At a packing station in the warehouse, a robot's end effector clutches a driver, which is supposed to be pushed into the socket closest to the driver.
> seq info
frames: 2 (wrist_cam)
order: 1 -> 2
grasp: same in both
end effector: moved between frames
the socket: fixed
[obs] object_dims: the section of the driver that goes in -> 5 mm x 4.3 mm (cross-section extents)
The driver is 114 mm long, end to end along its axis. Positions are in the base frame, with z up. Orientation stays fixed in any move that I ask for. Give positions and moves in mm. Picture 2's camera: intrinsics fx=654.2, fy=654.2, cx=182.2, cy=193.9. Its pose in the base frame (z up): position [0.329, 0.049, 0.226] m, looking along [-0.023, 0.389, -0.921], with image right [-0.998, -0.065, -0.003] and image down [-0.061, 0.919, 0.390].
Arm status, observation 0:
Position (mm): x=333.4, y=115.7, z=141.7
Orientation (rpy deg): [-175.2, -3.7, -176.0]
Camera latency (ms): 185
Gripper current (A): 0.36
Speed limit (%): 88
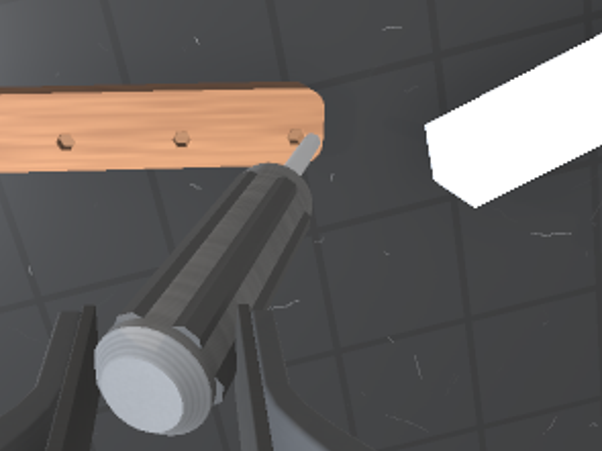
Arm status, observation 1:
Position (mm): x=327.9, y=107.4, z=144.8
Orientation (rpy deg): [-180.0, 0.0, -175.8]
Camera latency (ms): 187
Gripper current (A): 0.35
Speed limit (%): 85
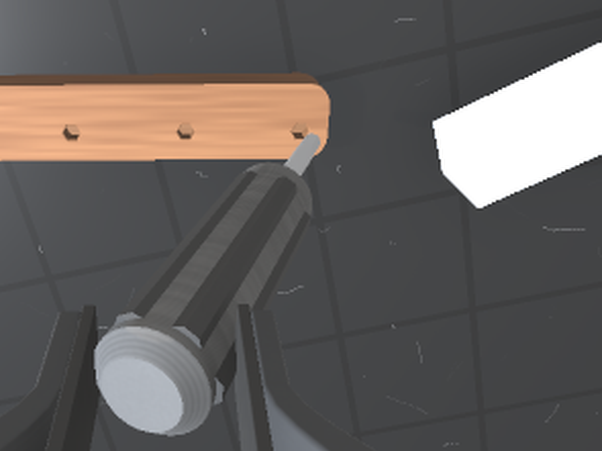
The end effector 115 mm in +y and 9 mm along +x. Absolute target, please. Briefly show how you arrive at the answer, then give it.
Now at x=327.9, y=107.4, z=144.8
Move by x=9.0, y=115.0, z=0.0
x: 327.9 + 9.0 = 336.9
y: 107.4 + 115.0 = 222.4
z: 144.8 + 0.0 = 144.8
So: x=336.9, y=222.4, z=144.8
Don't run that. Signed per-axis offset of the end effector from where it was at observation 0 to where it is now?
x=-5.5, y=-8.3, z=3.1
